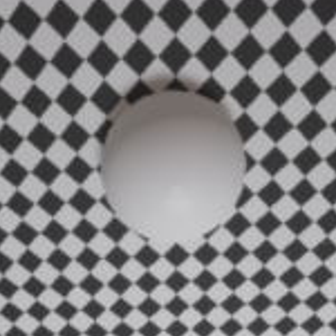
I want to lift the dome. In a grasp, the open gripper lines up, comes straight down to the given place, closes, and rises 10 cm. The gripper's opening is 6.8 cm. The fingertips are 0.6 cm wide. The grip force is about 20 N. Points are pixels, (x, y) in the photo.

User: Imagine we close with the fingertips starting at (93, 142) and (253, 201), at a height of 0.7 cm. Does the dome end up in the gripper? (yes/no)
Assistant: yes
